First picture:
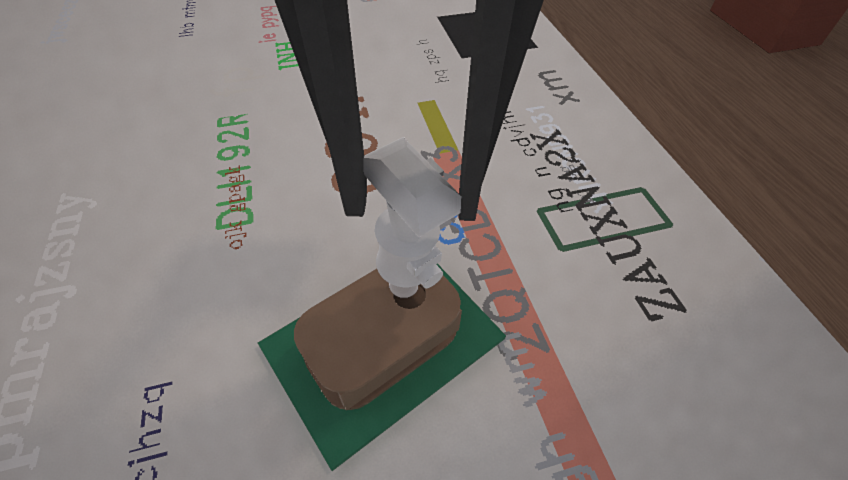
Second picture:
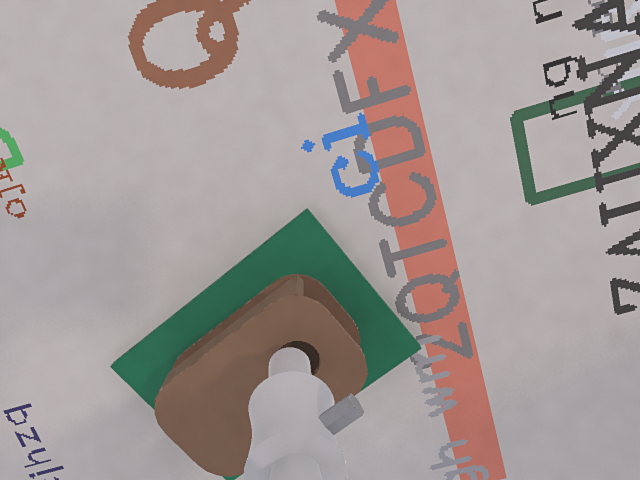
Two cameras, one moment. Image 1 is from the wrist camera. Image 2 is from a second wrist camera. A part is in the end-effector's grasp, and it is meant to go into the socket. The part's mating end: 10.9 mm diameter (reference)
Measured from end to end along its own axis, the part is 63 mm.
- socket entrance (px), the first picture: [409, 294]
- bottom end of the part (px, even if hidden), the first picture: [403, 285]
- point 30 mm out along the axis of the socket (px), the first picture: [407, 246]
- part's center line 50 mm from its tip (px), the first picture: [409, 202]
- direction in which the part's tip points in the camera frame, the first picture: [-0.07, 0.55, 0.83]
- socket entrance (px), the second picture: [297, 361]
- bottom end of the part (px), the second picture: [289, 364]
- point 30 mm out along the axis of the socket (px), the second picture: [295, 431]
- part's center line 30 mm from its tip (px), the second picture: [293, 447]
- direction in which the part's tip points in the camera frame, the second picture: [-0.06, -0.34, 0.94]
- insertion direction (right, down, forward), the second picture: [0.00, -0.26, 0.96]
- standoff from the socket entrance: 4 mm
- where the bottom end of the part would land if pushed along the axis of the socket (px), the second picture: [289, 356]
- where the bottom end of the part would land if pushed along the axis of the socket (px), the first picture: [404, 290]
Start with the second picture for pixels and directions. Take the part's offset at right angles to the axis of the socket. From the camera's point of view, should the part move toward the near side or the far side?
Toward the far side.
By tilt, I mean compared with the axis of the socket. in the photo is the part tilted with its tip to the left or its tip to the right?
left
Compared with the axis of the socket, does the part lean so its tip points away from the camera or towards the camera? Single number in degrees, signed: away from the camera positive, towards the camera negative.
-5
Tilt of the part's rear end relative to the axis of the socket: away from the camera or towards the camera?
away
